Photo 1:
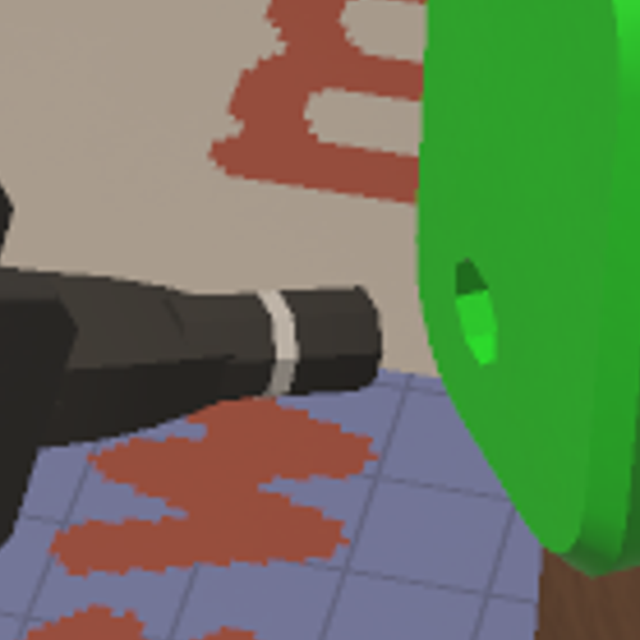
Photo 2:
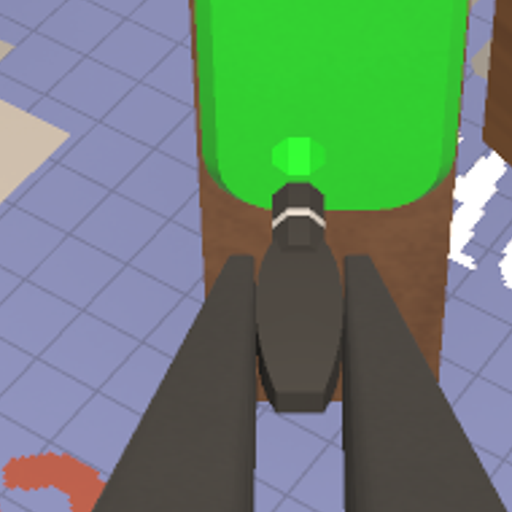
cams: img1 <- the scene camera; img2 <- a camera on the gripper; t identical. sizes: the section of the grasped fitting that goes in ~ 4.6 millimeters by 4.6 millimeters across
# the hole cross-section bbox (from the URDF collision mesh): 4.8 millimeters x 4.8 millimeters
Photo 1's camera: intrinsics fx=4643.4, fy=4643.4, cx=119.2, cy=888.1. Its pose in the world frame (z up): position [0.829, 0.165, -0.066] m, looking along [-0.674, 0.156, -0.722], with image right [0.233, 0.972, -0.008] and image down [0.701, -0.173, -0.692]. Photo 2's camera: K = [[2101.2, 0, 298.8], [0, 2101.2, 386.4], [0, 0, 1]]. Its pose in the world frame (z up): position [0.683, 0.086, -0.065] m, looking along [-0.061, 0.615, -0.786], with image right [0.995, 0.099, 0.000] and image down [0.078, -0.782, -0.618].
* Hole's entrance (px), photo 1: (475, 311)
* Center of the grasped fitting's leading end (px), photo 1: (361, 339)
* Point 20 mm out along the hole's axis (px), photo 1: (63, 407)
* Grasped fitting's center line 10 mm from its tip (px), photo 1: (159, 351)
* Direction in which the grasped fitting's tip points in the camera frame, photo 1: [0.93, -0.10, 0.37]
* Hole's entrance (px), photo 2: (298, 156)
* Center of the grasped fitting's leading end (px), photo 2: (298, 201)
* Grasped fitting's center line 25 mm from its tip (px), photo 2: (299, 382)
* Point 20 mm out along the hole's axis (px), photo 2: (298, 325)
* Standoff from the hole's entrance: 5.6 mm
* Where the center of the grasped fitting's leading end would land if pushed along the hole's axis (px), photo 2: (298, 156)
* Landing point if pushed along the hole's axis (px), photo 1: (475, 312)
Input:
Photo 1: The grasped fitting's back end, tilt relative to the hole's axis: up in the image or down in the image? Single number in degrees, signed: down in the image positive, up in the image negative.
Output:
-9
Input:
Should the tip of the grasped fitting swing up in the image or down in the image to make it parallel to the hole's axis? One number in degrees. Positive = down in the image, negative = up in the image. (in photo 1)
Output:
-9
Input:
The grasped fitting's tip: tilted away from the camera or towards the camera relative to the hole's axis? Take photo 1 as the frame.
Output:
Away
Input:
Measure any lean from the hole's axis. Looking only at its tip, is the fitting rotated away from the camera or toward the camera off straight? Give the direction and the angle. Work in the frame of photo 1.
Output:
Away from the camera, 8°
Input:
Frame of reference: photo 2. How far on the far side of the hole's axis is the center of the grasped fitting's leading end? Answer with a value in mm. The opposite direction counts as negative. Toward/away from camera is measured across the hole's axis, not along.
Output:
+0.1
